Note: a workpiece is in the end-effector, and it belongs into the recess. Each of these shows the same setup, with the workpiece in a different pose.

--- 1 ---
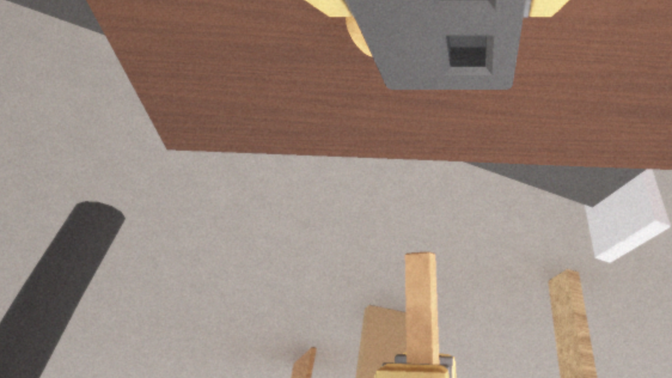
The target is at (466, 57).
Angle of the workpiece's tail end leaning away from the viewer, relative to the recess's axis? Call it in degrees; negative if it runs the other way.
2
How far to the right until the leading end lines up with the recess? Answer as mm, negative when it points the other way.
11.1
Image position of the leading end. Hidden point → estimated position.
(421, 253)
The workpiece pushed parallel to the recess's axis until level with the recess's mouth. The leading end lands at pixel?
(428, 72)

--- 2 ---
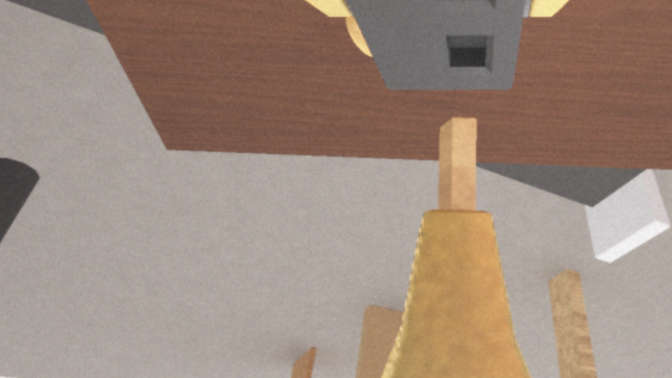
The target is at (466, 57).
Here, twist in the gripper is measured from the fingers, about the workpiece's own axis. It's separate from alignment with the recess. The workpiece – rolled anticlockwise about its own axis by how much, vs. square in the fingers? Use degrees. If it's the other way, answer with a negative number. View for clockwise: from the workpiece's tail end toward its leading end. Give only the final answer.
-7
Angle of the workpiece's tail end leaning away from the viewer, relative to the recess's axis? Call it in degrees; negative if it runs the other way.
9
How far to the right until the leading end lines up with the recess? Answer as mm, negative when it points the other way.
2.4
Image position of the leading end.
(457, 122)
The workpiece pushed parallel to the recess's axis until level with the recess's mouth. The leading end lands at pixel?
(458, 56)

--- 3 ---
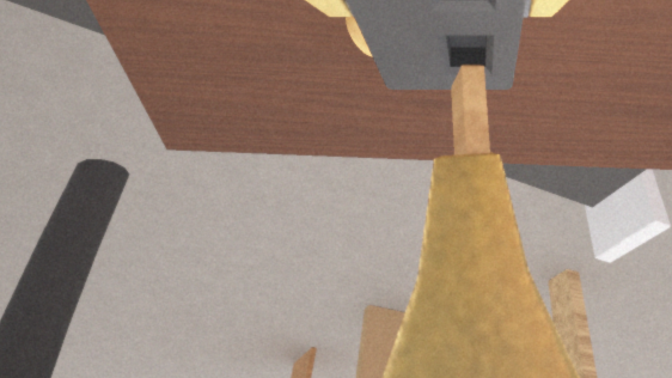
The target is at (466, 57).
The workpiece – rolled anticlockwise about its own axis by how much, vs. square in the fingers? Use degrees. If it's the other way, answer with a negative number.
-12
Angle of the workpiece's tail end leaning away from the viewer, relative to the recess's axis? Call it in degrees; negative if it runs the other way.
3
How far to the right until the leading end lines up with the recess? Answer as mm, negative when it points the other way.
0.0
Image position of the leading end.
(466, 76)
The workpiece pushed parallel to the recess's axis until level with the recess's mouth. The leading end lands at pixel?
(466, 57)

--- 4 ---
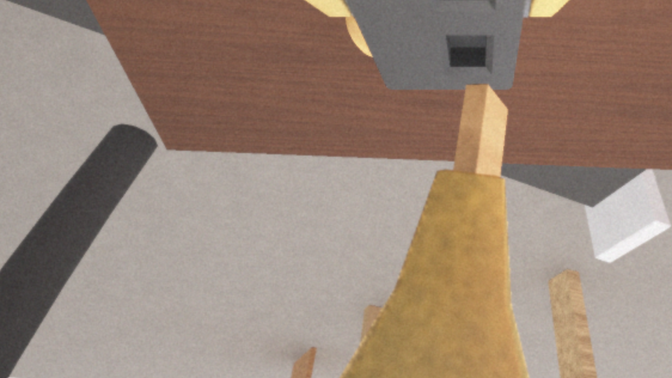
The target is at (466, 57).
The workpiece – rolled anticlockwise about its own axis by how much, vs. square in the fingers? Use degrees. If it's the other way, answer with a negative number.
20
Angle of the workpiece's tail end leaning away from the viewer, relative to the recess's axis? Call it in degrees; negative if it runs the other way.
-1
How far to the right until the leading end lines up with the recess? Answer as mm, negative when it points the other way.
-6.0
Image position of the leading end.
(488, 96)
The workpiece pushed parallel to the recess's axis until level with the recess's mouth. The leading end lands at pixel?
(487, 56)
